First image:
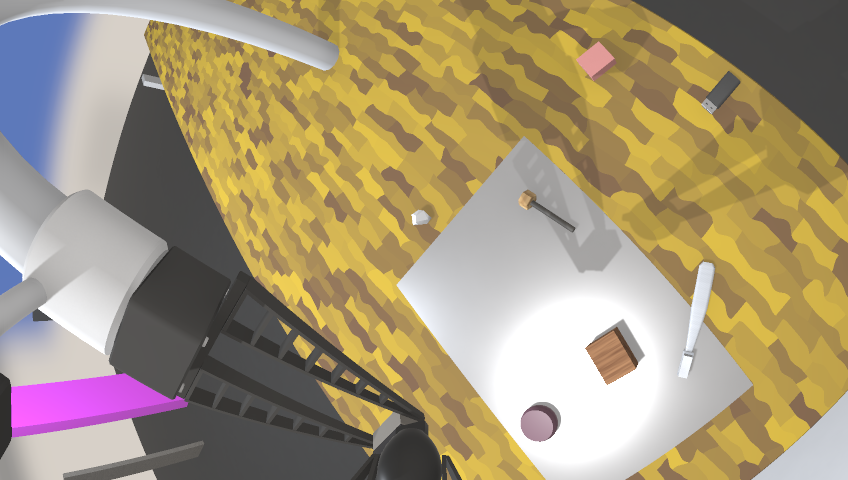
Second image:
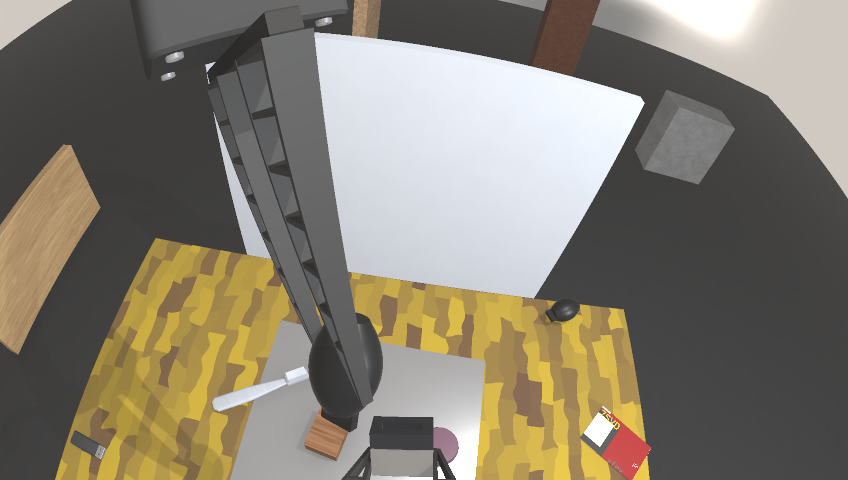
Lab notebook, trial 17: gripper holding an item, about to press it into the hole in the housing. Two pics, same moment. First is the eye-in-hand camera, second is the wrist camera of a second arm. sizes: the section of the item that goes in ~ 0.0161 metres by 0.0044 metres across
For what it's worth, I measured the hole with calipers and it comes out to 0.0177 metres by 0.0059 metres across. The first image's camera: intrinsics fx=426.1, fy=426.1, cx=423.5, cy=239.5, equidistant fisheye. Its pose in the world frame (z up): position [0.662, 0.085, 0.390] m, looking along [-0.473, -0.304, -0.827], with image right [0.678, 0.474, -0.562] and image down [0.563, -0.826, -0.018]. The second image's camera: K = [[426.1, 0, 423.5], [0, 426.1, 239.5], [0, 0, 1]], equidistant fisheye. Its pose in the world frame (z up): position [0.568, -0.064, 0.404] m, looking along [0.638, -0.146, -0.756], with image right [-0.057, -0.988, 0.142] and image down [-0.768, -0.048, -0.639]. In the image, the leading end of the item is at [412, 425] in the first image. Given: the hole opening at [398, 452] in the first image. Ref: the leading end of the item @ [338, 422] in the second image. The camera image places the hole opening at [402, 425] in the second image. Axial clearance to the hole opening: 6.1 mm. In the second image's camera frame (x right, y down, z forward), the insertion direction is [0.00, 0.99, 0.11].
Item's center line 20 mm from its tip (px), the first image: [410, 457]
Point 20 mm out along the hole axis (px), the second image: [401, 385]
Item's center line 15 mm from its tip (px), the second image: [342, 392]
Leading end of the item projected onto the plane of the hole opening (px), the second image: [339, 434]
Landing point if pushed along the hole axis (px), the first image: [411, 417]

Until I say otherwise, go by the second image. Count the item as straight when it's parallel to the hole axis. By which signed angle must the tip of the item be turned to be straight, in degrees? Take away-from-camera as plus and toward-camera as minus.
-3°

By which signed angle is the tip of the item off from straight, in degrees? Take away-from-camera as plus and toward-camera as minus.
+3°

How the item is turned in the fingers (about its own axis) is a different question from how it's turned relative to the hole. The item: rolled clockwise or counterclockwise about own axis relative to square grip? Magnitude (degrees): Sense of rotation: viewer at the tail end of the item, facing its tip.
Counterclockwise, 24 degrees

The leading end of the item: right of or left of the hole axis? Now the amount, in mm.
Left, 27.3 mm

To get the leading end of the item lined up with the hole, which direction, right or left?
Right

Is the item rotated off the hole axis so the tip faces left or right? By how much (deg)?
Left, 10 degrees

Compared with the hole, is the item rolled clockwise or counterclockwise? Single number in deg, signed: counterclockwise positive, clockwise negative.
-28

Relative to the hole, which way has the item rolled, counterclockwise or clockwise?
Clockwise

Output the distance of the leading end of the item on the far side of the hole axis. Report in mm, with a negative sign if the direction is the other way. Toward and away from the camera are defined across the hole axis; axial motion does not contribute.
-5.9

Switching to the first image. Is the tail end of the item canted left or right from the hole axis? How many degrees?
Left, 7 degrees

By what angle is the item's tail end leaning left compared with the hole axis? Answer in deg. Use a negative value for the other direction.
7
